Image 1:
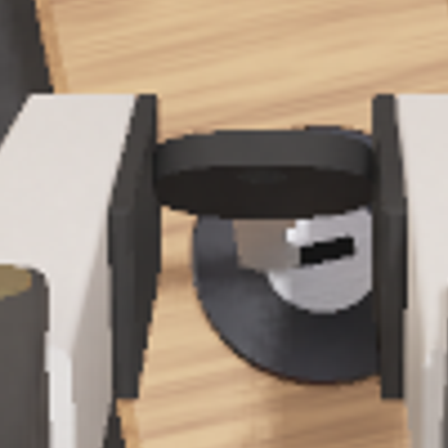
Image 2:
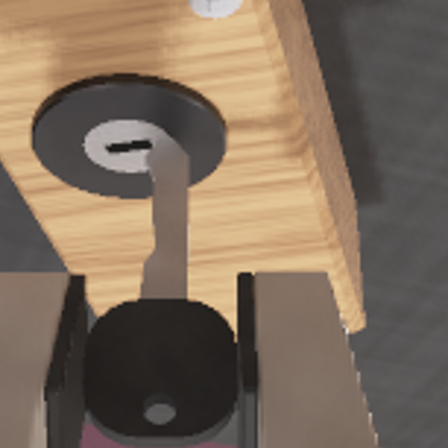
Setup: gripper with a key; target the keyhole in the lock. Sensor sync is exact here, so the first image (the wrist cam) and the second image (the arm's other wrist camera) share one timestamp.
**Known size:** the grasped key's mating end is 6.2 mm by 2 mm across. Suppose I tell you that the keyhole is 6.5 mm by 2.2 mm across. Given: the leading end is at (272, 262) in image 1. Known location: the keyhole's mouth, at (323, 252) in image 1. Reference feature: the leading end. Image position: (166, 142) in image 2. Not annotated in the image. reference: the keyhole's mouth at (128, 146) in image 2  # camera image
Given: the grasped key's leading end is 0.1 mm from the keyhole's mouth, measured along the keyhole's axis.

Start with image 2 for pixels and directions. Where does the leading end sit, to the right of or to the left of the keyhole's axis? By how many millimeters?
right, 5 mm

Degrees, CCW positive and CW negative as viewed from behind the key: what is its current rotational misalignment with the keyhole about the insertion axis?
-13°

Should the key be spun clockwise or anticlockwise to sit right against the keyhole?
anticlockwise

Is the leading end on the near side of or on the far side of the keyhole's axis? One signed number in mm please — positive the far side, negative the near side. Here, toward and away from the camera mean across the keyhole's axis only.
-1

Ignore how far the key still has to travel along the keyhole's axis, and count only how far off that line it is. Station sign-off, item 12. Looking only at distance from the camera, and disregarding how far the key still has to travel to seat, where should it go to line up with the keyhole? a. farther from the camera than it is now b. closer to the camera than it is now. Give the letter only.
a

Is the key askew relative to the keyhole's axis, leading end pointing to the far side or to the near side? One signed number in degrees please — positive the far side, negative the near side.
0
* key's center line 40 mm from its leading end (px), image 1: (262, 159)
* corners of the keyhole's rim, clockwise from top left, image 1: (289, 248), (352, 234), (357, 255), (294, 269)
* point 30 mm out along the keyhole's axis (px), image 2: (120, 343)
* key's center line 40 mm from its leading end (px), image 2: (160, 415)
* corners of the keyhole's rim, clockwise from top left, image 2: (103, 144), (149, 138), (153, 147), (108, 154)
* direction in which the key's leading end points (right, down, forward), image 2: [0.01, -0.82, 0.57]
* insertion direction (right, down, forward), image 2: [0.01, -0.82, 0.57]
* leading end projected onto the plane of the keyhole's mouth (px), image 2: (166, 141)
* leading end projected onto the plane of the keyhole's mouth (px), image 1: (272, 262)
